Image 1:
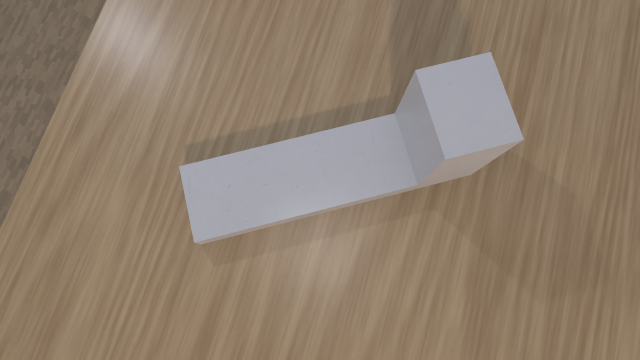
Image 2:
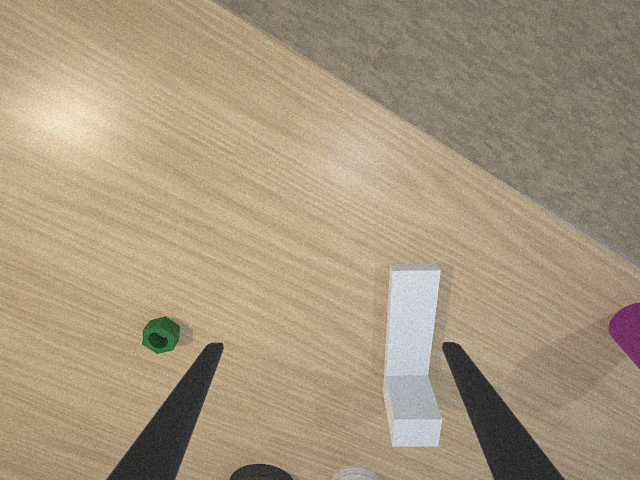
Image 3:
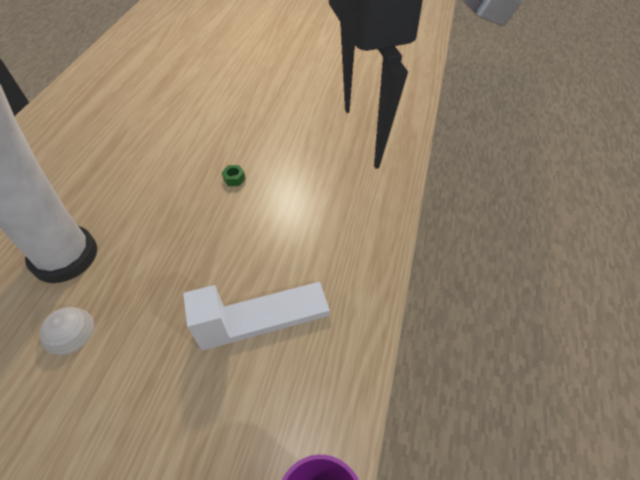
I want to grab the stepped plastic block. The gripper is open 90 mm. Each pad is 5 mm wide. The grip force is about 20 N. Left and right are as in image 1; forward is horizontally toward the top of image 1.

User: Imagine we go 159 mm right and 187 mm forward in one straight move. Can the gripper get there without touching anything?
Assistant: Yes
